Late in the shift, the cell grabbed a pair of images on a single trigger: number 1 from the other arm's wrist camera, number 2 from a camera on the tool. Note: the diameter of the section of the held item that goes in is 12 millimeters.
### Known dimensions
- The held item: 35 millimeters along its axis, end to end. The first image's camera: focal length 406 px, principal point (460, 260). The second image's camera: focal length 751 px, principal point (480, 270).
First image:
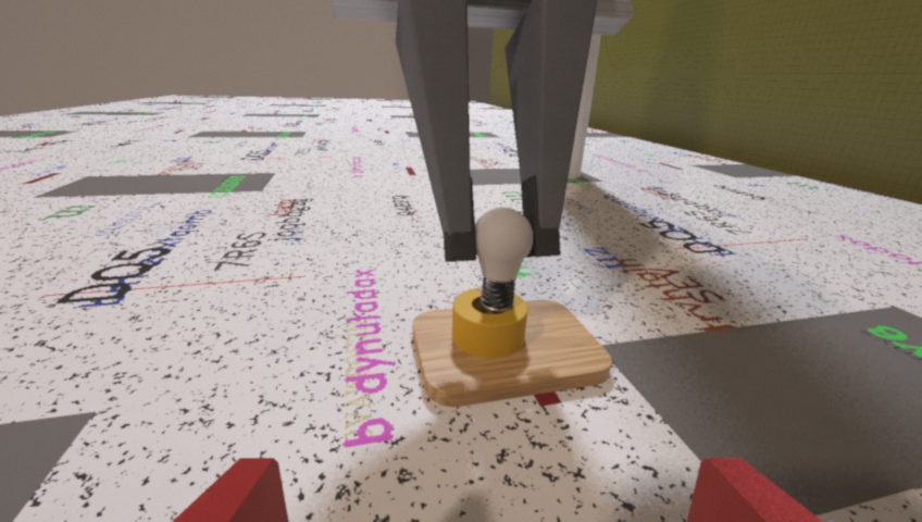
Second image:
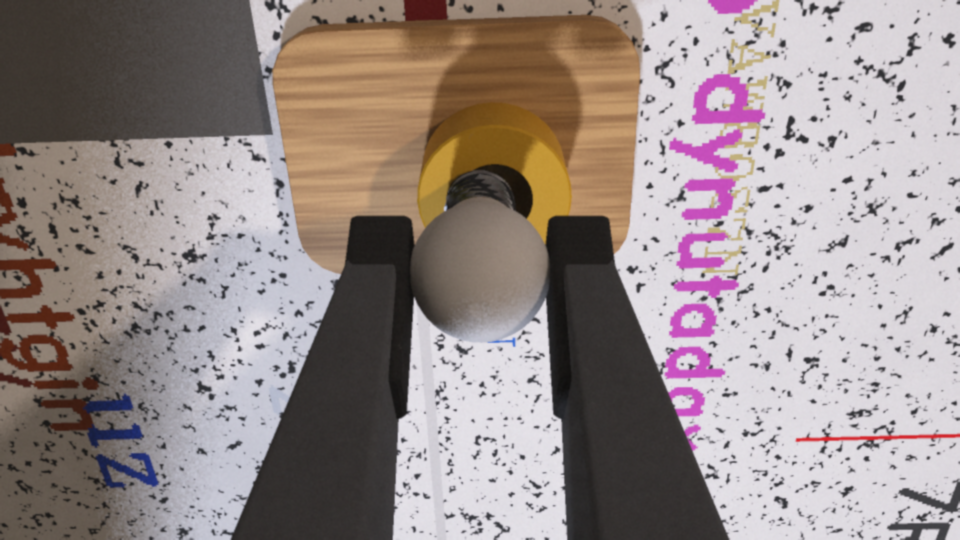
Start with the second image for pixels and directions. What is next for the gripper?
Shift the held item 2.5 mm right. Then guide it straight in.
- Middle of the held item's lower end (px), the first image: (496, 303)
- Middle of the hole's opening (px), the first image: (490, 304)
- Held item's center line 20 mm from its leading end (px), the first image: (501, 251)
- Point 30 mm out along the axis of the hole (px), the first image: (496, 223)
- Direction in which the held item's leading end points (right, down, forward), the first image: [-0.03, 0.91, 0.41]
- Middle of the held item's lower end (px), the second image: (480, 201)
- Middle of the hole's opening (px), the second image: (494, 200)
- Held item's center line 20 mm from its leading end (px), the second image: (480, 256)
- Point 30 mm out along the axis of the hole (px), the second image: (498, 289)
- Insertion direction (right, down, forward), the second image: [0.00, -0.49, 0.87]
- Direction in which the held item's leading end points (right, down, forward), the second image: [0.00, -0.49, 0.87]
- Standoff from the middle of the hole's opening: 0.1 mm
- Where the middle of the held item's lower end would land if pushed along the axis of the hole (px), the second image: (480, 200)
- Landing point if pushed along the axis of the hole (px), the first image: (496, 303)
